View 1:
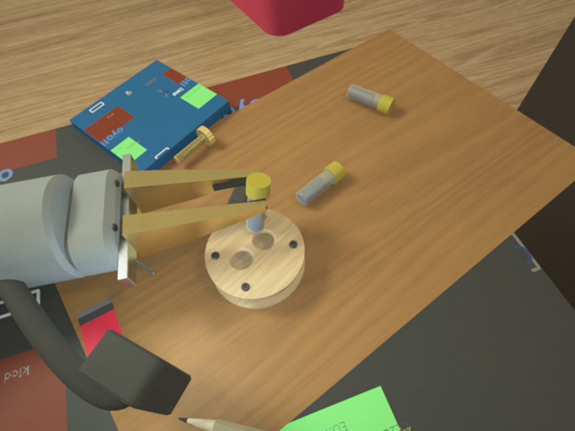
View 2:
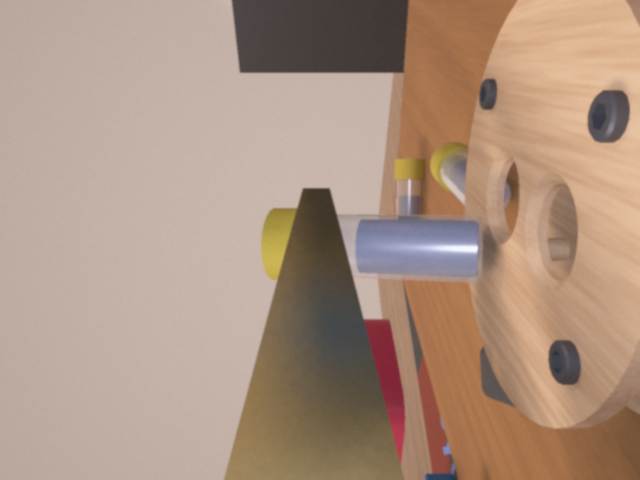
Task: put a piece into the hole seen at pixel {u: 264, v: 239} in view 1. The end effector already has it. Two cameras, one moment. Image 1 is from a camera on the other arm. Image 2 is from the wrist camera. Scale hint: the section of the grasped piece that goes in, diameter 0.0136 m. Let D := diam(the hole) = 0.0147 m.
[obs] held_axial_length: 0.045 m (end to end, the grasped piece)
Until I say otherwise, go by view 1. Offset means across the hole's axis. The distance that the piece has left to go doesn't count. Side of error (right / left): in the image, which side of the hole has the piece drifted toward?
Left

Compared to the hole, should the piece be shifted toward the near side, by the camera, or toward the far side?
Toward the near side, 10.5 mm.

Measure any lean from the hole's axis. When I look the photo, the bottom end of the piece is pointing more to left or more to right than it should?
left

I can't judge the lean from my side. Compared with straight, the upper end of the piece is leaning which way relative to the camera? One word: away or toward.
away
